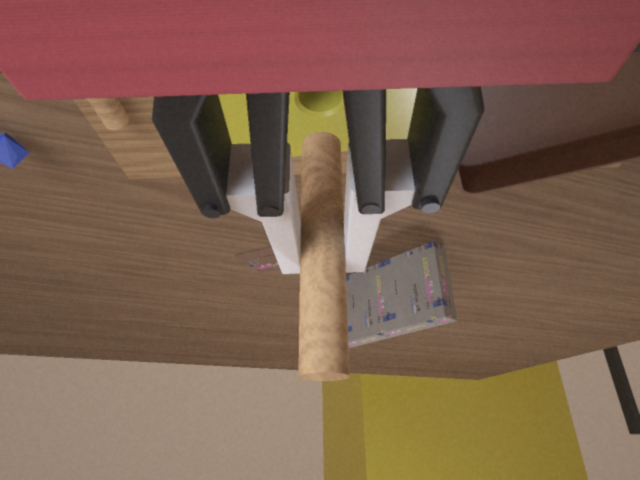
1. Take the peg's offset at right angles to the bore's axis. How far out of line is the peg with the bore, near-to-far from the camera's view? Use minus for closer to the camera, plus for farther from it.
-0.9 mm
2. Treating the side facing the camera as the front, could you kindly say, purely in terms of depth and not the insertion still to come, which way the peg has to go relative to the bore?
Toward the back
